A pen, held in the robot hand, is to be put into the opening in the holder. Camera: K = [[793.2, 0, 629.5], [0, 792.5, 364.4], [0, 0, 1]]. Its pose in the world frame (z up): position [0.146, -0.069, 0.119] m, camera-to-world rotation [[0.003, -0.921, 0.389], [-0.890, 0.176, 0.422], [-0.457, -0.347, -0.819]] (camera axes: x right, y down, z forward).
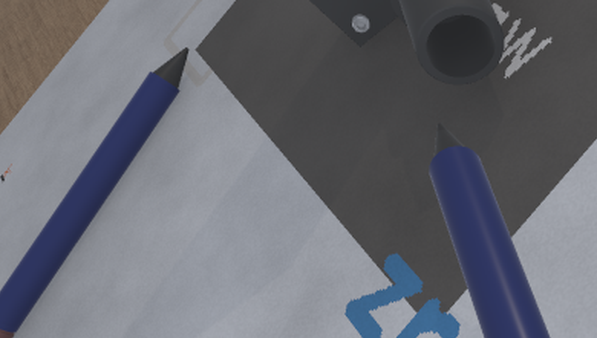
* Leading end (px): [439, 125]
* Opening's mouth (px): [461, 47]
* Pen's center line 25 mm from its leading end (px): [469, 207]
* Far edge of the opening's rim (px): [470, 75]
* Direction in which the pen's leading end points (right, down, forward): [-0.35, -0.76, 0.54]
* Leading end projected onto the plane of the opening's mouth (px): [414, 44]
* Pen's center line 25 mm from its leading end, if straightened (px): [467, 211]
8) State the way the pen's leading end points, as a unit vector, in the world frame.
[0.91, 0.40, -0.02]
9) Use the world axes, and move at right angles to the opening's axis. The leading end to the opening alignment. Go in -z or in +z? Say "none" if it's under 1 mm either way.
-z
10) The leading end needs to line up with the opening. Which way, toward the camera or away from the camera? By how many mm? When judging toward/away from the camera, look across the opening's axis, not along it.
3.8 mm away
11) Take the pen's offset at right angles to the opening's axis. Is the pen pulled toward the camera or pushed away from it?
pulled
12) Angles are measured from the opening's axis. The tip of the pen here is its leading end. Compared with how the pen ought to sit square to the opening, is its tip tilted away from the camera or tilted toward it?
Away from the camera
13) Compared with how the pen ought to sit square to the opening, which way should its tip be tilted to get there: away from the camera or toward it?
Toward it
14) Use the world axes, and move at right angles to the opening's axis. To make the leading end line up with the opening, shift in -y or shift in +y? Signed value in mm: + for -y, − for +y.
6.8
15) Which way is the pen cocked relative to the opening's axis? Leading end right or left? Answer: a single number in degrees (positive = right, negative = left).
-1
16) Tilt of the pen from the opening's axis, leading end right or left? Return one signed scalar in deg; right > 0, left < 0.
-1
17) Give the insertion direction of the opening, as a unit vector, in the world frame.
[0.93, 0.37, 0.00]
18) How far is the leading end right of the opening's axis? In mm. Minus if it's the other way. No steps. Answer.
-9.6
